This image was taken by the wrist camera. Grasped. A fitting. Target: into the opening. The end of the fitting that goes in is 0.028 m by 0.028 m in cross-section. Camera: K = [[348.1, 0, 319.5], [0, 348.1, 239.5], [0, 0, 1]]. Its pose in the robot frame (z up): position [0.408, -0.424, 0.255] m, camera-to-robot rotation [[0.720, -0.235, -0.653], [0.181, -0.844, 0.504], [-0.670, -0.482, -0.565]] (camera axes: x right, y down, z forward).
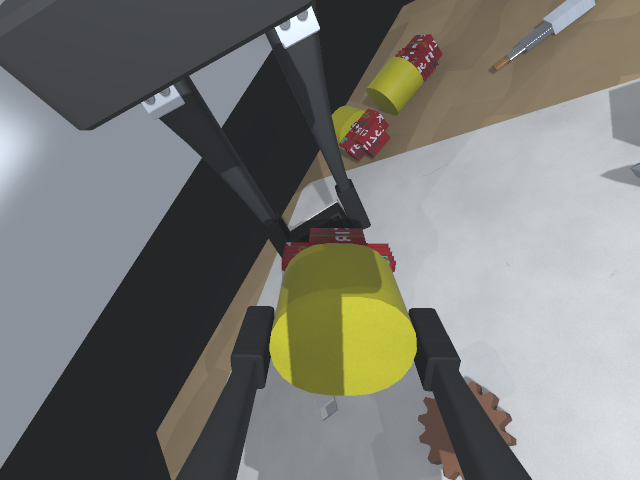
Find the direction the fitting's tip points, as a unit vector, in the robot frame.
[-0.50, 0.80, -0.33]
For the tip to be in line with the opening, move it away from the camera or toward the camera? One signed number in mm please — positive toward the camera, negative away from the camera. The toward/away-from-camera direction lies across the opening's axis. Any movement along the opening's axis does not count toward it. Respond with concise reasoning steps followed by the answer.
Tip at (335, 250), opening at (329, 250)
Gap along the axis ≈ 5.7 mm
Pushed straight in, it lands at (335, 246)
Its miss has a component of 4.2 px toward the camera
Scale that way ≈ 1.55 px/mm
Offset = 4.2 / 1.55 = 2.7 mm
So: -2.7
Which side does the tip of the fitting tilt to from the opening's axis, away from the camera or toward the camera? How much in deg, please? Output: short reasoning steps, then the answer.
If it were straight, the fitting would be seen about 27° from end-on
It's seen about 25° from end-on
Its tail end leans 27 - 25 = 2° toward the camera, so its tip points away from the camera
So: away, 2°
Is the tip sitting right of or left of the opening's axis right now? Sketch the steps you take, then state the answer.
Tip at (335, 250), opening at (329, 250)
Gap along the axis ≈ 5.7 mm
Pushed straight in, it lands at (335, 246)
Its miss has a component of 5.7 px right
Scale that way ≈ 1.74 px/mm
Offset = 5.7 / 1.74 = 3.3 mm
So: right
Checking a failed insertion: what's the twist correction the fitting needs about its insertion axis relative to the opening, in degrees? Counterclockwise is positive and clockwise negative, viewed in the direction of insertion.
34°
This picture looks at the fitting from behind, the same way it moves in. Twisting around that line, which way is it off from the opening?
Clockwise.
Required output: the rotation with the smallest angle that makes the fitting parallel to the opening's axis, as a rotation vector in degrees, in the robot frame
[2, 1, -1]
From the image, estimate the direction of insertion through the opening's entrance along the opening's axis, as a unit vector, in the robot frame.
[-0.49, 0.82, -0.30]
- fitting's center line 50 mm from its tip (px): (339, 300)
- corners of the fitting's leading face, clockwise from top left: (311, 228), (360, 228), (358, 271), (311, 271)
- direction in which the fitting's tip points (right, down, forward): [0.01, -0.40, 0.92]
